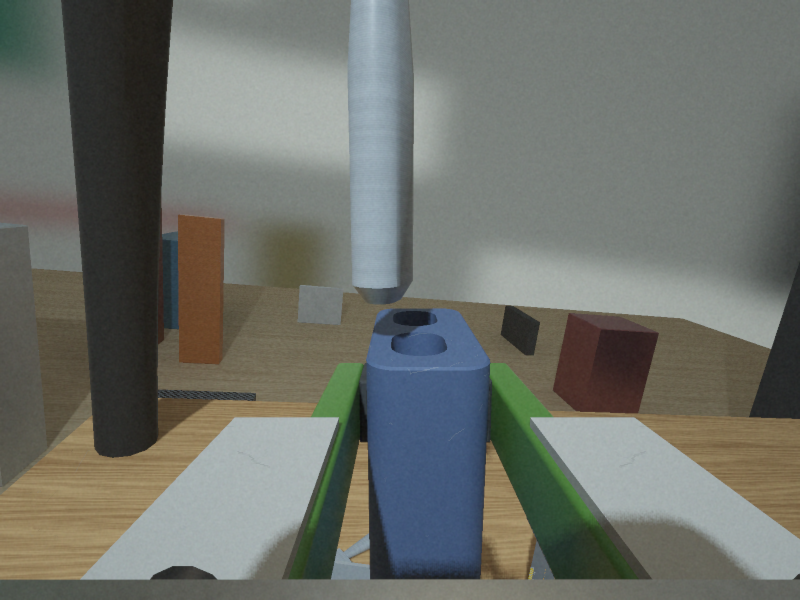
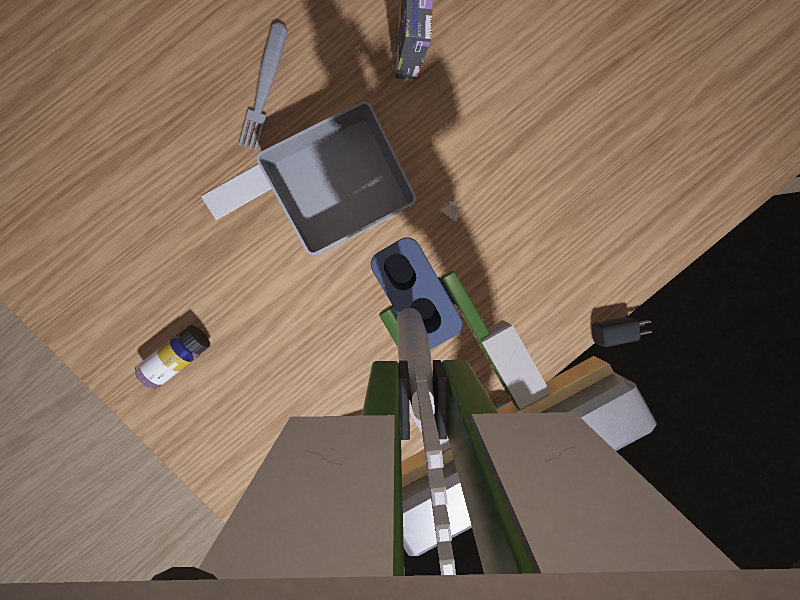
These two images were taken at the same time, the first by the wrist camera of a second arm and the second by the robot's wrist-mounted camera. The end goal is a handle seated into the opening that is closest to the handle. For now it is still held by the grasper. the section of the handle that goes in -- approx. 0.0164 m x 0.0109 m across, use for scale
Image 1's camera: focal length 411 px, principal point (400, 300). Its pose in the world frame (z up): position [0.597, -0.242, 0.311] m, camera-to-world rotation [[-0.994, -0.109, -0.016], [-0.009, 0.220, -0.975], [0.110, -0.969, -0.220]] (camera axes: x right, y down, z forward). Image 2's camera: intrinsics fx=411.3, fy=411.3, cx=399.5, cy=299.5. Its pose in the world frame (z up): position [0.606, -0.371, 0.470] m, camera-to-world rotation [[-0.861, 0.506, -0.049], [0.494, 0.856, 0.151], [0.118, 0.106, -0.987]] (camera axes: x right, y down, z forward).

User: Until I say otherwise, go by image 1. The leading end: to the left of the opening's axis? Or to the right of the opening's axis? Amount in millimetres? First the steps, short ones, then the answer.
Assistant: Leading end at (383, 300), opening at (418, 343)
Gap along the axis ≈ 9.4 mm
Pushed straight in, it lands at (383, 340)
Its miss has a component of 34.6 px to the left
Scale that way ≈ 4.46 px/mm
Offset = 34.6 / 4.46 = 7.8 mm
=> Left, 7.8 mm
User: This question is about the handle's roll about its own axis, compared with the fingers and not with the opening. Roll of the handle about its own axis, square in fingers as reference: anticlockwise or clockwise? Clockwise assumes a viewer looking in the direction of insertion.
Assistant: Anticlockwise
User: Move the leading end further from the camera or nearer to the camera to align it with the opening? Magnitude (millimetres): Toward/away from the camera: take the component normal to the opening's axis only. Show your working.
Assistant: Leading end at (383, 300), opening at (418, 343)
Gap along the axis ≈ 9.4 mm
Pushed straight in, it lands at (383, 340)
Its miss has a component of 2.3 px further from the camera
Scale that way ≈ 1.31 px/mm
Offset = 2.3 / 1.31 = 1.8 mm
=> Nearer, 1.8 mm
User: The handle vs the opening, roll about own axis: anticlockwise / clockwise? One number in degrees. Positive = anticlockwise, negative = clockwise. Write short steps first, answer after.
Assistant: Across its leading end, its midline runs from (370, 298) to (397, 301)
Matched to the opening, that would run from (368, 300) to (398, 300)
So it's rolled about 23° clockwise
=> -23
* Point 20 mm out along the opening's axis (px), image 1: (419, 252)
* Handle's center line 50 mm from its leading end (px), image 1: (381, 52)
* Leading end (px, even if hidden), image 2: (409, 324)
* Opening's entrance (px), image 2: (425, 315)
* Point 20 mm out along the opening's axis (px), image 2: (428, 324)
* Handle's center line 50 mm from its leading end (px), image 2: (414, 355)
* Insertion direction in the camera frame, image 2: [-0.01, -0.14, 0.99]
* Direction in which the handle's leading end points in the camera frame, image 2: [-0.01, -0.14, 0.99]
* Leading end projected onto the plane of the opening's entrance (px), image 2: (409, 320)
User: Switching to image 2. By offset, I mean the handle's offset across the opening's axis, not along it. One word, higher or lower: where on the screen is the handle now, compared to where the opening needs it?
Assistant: lower
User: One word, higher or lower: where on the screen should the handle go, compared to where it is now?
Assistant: higher
